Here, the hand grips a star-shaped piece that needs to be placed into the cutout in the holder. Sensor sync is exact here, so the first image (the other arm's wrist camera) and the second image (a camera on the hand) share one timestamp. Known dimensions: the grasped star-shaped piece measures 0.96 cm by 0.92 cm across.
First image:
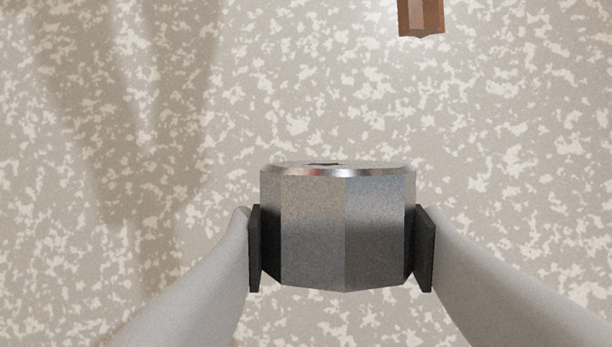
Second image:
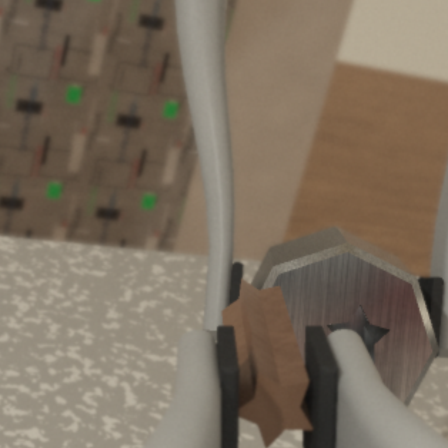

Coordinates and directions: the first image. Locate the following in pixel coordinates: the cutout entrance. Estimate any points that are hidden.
(324, 164)
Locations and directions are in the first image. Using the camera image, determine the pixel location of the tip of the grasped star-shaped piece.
(422, 32)
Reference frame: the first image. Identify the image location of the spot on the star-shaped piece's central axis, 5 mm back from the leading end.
(421, 8)
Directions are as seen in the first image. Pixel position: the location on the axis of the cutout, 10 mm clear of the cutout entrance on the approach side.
(324, 120)
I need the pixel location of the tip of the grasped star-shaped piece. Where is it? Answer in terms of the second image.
(254, 307)
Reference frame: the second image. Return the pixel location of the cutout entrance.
(357, 337)
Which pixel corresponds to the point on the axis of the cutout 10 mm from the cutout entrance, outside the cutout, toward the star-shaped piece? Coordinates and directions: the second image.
(364, 351)
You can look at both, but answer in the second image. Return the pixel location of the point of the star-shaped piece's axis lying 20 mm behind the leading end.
(263, 351)
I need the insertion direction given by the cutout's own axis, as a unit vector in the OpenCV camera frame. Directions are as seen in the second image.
[0.02, -0.15, 0.99]
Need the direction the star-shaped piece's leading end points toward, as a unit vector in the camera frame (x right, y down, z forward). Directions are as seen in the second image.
[-0.03, -0.24, 0.97]
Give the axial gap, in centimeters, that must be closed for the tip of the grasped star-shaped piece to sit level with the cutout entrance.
2.81 cm
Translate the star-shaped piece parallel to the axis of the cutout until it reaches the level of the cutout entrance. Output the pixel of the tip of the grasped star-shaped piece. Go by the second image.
(252, 274)
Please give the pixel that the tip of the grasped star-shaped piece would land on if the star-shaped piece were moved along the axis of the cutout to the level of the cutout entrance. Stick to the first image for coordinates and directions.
(420, 167)
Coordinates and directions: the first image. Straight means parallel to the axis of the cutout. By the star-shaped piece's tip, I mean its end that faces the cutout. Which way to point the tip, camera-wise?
Away from the camera.
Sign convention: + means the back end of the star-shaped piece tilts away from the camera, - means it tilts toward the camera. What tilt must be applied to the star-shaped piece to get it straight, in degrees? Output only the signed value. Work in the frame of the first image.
-4
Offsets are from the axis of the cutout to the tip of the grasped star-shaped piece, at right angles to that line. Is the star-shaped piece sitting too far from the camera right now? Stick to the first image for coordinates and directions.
No
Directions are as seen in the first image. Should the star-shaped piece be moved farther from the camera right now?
Yes
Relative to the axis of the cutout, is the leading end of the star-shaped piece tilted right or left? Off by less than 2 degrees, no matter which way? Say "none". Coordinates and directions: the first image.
right
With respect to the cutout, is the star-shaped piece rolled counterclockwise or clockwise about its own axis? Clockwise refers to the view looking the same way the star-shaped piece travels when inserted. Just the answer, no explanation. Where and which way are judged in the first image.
counterclockwise
